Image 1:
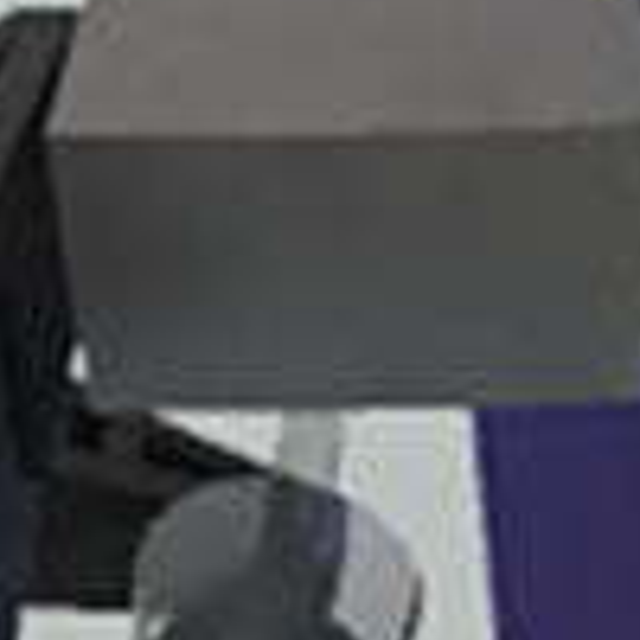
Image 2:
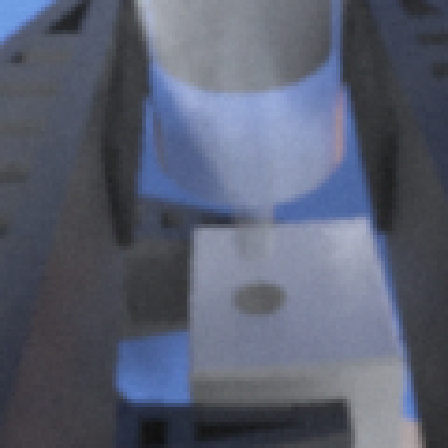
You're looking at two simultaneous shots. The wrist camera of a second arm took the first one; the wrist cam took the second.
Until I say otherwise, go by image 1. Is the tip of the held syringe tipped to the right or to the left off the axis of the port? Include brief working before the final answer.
Tip at [314, 424]
20 mm back along its center line: [275, 609]
If it were straight, that would be at [325, 612]
The difference has a component of 49.8 px to the left
At about 14.05 px/mm, that's 49.8 / 14.05 = 3.5 mm
Its tail end leans asin(3.5 / 20) = 10° that way, so its tip points to the right
=> right
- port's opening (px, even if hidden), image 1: [336, 323]
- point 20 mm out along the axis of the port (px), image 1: [345, 534]
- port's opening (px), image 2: [259, 298]
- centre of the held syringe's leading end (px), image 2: [255, 250]
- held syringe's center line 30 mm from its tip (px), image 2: [244, 39]
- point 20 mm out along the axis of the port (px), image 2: [251, 162]
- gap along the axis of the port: 8.7 mm
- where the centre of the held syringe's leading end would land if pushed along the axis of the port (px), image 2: [258, 306]
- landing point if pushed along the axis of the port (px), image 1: [309, 325]
